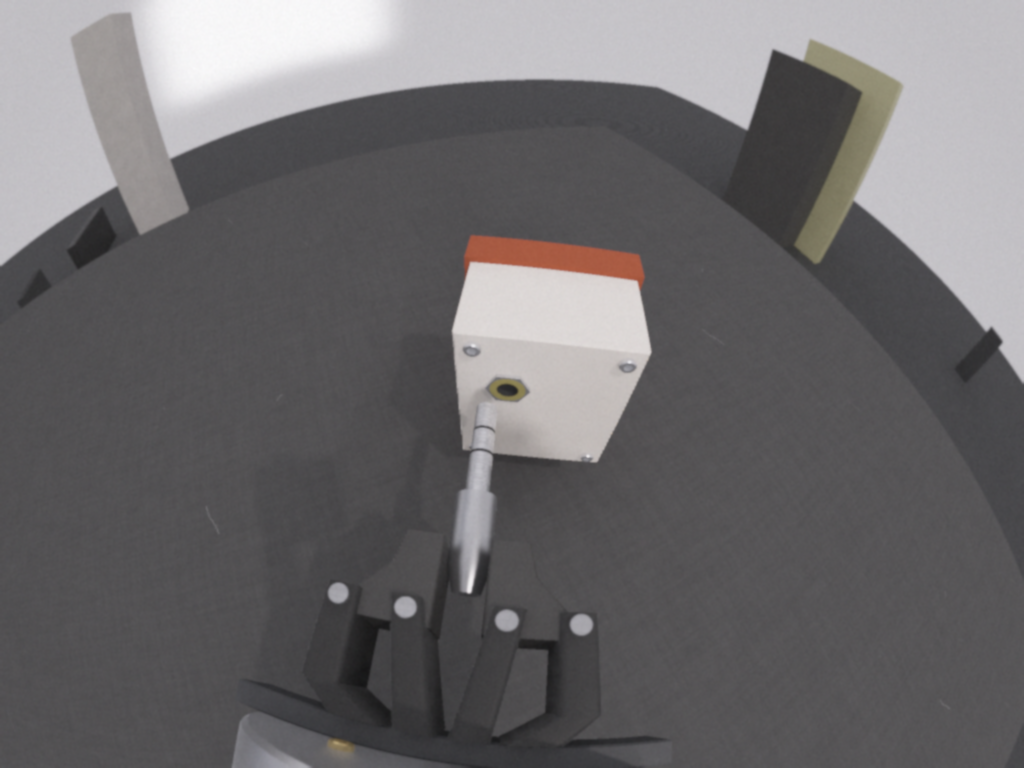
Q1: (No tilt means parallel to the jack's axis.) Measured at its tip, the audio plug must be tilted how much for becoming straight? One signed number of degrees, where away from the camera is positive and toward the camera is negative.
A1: -2°
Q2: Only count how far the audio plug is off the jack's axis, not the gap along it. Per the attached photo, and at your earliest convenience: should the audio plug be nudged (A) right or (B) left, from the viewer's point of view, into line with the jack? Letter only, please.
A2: A
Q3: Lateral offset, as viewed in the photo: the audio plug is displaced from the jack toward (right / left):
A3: Left
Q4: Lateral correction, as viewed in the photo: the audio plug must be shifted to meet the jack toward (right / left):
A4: Right
